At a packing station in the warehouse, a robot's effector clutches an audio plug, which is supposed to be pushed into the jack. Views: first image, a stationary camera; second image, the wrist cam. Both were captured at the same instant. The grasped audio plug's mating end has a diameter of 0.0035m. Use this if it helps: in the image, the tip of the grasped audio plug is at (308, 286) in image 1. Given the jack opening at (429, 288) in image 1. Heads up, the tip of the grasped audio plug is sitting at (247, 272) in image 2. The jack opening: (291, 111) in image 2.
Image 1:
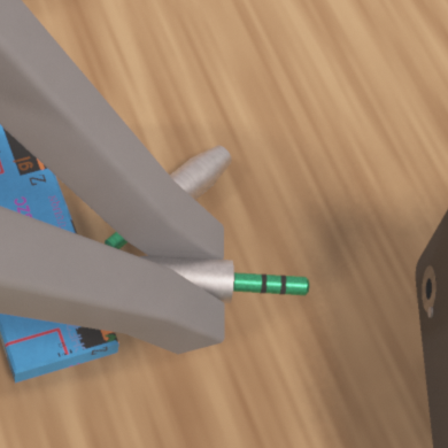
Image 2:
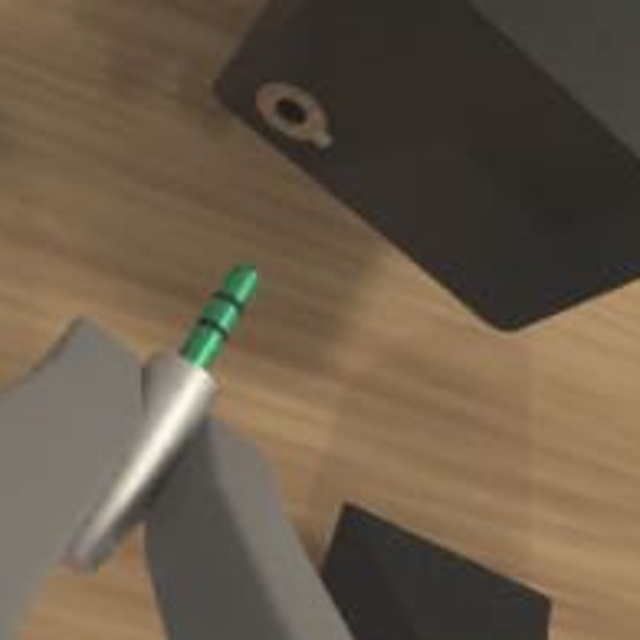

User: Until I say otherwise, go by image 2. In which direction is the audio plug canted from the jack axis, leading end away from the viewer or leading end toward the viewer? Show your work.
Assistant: Leading end at (247, 272)
30 mm back along its center line: (103, 506)
If it were straight, that would be at (109, 506)
The difference has a component of 3.0 px away from the viewer
At about 3.68 px/mm, that's 3.0 / 3.68 = 0.8 mm
Its tail end leans asin(0.8 / 30) = 2° that way, so its leading end points toward the viewer
Answer: Toward
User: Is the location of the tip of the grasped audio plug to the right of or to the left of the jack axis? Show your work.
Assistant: Leading end at (247, 272), jack at (291, 111)
Gap along the axis ≈ 23.8 mm
Pushed straight in, it lands at (340, 115)
Its miss has a component of 44.0 px to the right
Scale that way ≈ 8.86 px/mm
Offset = 44.0 / 8.86 = 5.0 mm
Answer: Right
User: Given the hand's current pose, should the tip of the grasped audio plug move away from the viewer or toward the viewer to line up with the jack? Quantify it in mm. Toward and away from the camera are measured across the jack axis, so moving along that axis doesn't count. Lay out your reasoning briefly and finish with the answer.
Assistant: Image 2: leading end at (247, 272), jack at (291, 111)
Image 1: leading end at (308, 286), jack at (429, 288)
Let g be the gap along the axis, d the offset away from image 2's camera, and s the offset to the right in image 2
s ≈ 5.0 mm
In image 2 it looks 16.5 mm out along the axis: 0.8 g + 0.6 d - 0.01 s = 16.5
In image 1 it looks 1.0 mm across the axis (down is positive): 0.67 d + 0.74 s = 1.0
Solving: g = 23.7 mm, d = -4.0 mm
Answer: 4.0 mm away
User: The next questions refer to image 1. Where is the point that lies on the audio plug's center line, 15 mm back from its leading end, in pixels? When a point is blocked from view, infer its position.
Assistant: (225, 281)
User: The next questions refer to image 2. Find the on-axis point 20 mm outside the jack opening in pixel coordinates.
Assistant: (213, 238)
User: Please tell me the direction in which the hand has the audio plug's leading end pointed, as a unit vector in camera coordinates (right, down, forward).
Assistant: [0.49, -0.77, 0.41]
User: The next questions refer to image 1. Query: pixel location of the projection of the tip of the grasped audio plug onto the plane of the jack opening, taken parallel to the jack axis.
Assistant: (439, 294)
